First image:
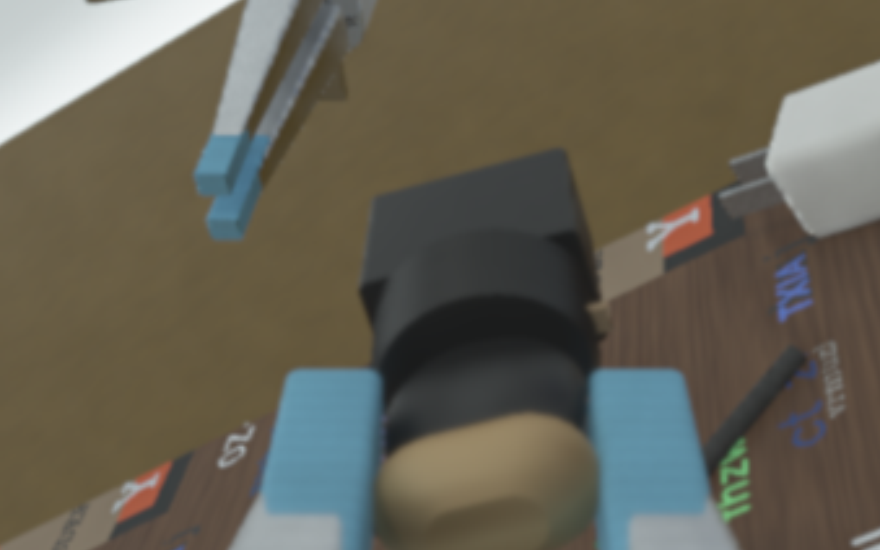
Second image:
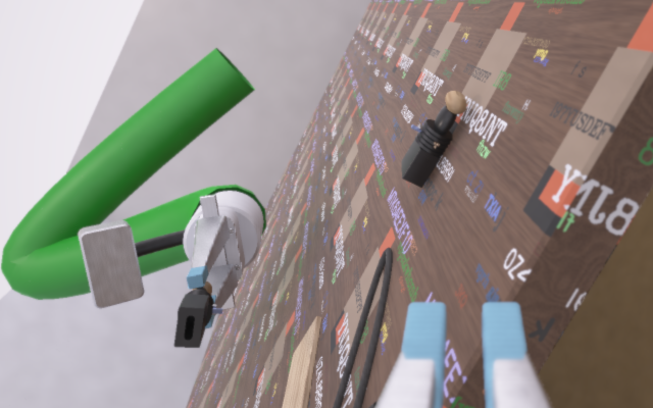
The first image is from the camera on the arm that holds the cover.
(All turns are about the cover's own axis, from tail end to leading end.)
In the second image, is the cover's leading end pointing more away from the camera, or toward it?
toward
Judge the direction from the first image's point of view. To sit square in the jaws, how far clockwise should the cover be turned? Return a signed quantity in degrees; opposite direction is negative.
+16.0
